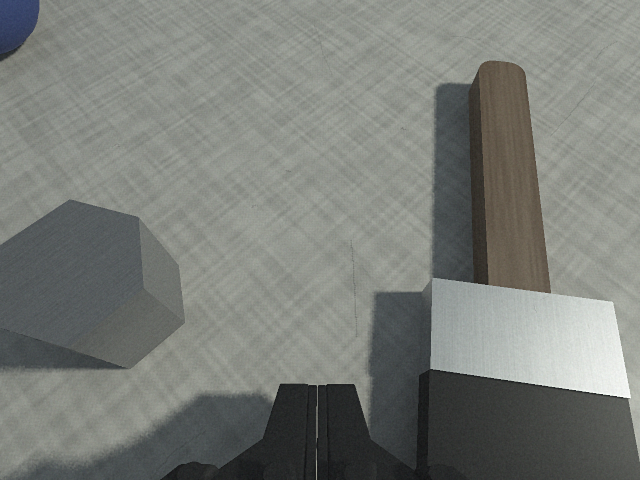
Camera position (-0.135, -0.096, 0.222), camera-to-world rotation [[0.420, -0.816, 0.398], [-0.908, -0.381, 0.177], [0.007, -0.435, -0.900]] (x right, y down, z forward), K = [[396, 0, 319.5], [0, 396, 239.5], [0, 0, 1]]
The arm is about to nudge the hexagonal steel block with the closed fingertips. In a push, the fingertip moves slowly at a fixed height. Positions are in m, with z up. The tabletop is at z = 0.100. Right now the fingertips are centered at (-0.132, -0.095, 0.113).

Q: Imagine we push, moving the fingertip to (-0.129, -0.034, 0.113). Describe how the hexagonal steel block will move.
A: It slides along with almost no turn.

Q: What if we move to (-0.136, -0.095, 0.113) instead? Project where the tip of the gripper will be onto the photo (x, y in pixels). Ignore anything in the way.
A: (310, 430)
